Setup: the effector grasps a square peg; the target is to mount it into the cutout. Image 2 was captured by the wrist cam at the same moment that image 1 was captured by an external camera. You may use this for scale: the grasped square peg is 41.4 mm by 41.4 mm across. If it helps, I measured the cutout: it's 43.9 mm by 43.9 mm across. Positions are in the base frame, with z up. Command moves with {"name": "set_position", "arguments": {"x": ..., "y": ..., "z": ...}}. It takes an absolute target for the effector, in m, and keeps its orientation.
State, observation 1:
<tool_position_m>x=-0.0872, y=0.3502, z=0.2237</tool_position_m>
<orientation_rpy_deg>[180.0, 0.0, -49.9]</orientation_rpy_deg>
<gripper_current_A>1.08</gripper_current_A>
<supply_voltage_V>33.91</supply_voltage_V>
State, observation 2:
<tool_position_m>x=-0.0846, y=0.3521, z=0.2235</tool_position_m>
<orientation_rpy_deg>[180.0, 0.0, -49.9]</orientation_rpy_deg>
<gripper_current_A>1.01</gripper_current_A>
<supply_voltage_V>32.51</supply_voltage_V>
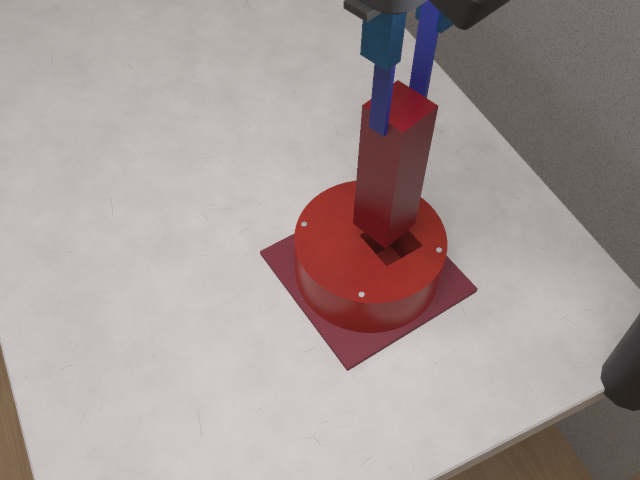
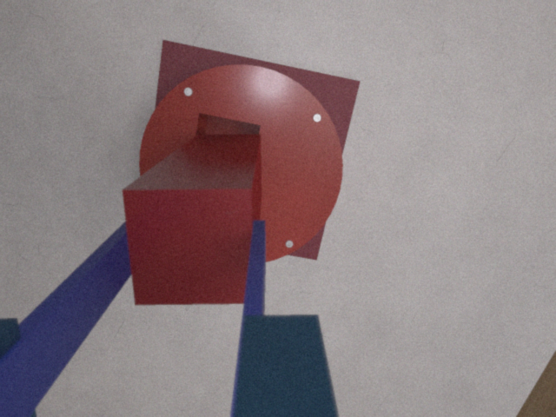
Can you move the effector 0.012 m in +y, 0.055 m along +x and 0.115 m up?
{"name": "set_position", "arguments": {"x": -0.0296, "y": 0.3641, "z": 0.3385}}
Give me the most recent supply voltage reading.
32.51 V
